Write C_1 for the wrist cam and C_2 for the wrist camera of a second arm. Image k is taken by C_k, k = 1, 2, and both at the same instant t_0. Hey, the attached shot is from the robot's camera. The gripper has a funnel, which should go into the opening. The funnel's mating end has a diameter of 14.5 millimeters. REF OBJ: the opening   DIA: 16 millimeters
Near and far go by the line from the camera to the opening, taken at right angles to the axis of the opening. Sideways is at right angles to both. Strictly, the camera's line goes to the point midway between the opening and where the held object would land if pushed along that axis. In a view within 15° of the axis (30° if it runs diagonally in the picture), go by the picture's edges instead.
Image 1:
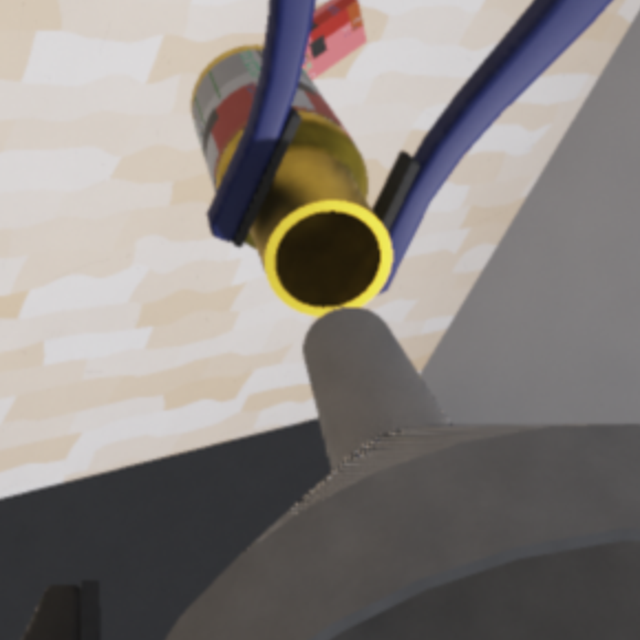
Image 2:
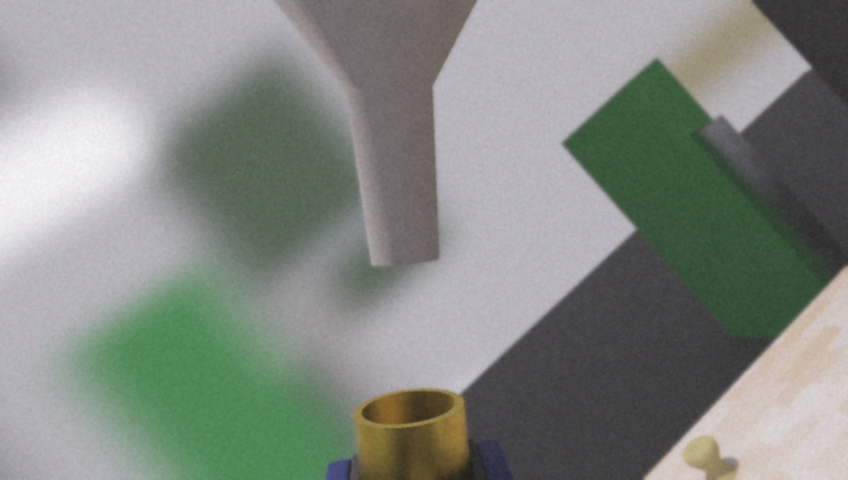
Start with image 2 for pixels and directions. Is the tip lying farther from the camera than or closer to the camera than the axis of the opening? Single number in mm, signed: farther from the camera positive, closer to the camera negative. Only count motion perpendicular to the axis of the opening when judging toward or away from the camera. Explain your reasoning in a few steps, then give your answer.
Image 2: tip at (405, 261), opening at (408, 406)
Image 1: tip at (348, 347), opening at (328, 259)
Let g be the gap along the axis, d the offset away from image 2's camera, and s the offset to the right in image 2
s ≈ 2.3 mm
In image 2 it looks 23.6 mm out along the axis: 0.95 g + 0.32 d = 23.6
In image 1 it looks -2.6 mm across the axis (right is positive): -0.76 d - 0.65 s = -2.6
Solving: g = 24.4 mm, d = 1.5 mm
Final answer: 1.5
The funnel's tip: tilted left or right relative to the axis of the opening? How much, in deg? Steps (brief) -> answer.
Tip at (405, 261)
30 mm back along its center line: (388, 82)
If it were straight, that would be at (385, 82)
The difference has a component of 3.4 px right
At about 6.02 px/mm, that's 3.4 / 6.02 = 0.6 mm
Its back end leans asin(0.6 / 30) = 1° that way, so its tip points left
Final answer: left, 1°
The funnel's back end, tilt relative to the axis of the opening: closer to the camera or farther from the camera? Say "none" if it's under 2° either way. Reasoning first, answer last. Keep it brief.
Tip at (405, 261)
30 mm back along its center line: (388, 82)
If it were straight, that would be at (385, 82)
The difference has a component of 0.3 px closer to the camera
At about 1.28 px/mm, that's 0.3 / 1.28 = 0.2 mm
Its back end leans asin(0.2 / 30) = 0° that way
Final answer: none
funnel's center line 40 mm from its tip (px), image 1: (440, 560)
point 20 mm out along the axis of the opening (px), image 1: (360, 327)
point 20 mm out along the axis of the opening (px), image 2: (395, 289)
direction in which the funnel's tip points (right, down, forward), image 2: [0.09, 0.99, 0.07]
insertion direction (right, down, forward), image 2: [0.11, 0.99, 0.06]
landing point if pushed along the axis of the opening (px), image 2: (421, 401)
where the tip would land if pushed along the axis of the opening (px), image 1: (309, 262)
